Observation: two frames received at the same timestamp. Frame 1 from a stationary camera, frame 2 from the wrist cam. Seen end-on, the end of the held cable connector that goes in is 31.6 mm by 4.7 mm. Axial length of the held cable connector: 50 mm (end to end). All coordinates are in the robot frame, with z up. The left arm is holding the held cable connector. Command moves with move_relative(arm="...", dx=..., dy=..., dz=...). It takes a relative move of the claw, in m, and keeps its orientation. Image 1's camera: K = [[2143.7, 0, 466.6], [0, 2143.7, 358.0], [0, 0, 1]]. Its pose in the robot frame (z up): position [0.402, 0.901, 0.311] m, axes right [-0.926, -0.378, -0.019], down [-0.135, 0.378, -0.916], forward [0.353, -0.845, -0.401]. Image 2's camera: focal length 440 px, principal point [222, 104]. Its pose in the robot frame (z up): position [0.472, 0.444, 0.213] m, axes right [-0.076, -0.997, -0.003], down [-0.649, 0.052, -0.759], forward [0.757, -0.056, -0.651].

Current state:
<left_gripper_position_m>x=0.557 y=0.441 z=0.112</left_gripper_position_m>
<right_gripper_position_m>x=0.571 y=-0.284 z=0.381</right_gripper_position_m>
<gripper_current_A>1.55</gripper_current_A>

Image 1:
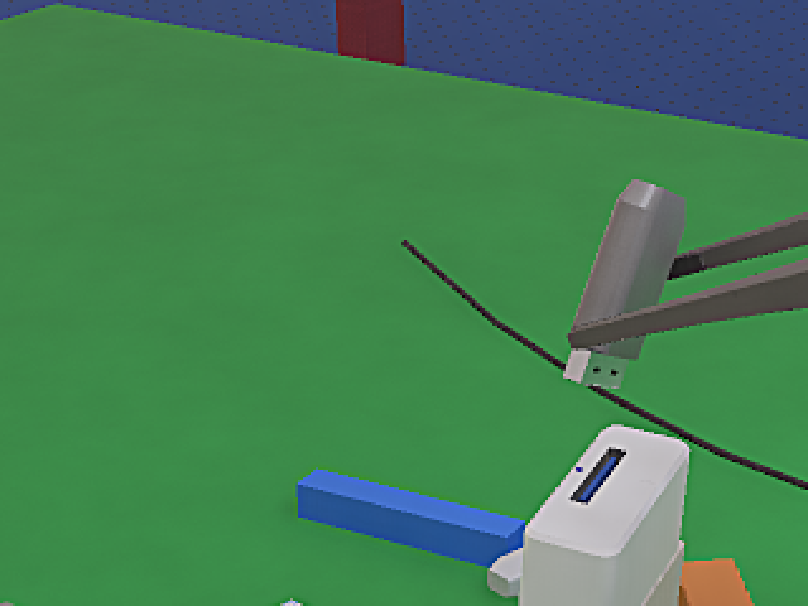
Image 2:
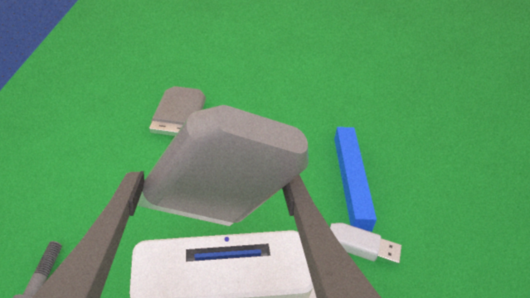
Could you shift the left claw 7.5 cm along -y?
move_relative(arm="left", dx=0.000, dy=-0.075, dz=0.000)
